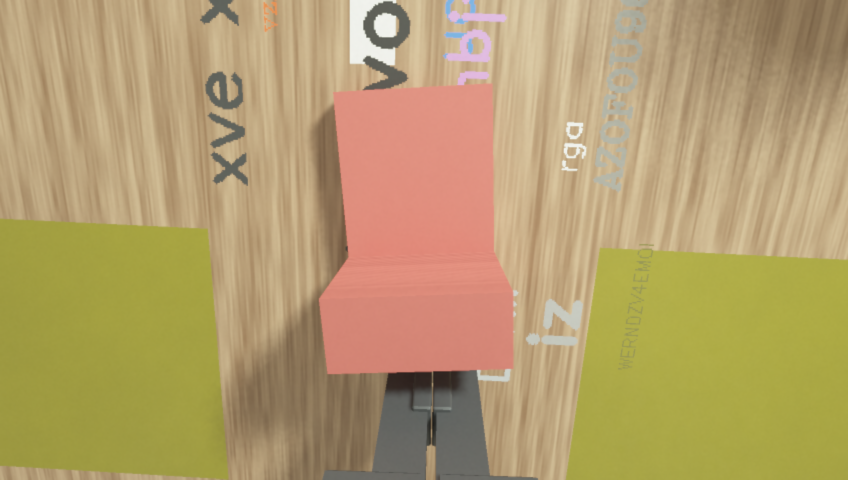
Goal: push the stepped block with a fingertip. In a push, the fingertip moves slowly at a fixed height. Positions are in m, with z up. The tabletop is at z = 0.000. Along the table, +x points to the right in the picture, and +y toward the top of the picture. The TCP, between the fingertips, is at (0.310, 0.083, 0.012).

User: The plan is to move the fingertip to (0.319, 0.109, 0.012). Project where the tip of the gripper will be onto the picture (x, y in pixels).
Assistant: (459, 291)

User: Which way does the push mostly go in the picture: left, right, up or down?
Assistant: up

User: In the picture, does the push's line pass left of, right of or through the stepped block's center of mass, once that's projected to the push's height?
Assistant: Right of it

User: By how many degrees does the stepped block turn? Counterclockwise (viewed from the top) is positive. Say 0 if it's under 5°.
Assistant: 8

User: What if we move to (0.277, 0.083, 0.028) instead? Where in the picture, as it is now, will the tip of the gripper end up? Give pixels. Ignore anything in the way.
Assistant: (330, 382)
